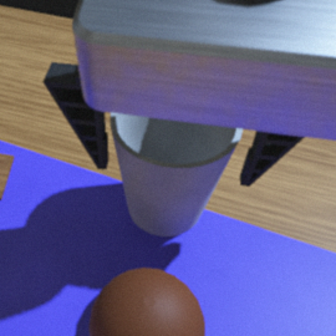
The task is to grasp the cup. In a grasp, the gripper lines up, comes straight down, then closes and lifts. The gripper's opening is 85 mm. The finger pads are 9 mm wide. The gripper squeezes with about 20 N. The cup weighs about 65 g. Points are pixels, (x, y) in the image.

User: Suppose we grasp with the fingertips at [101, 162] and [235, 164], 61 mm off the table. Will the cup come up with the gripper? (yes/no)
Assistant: yes
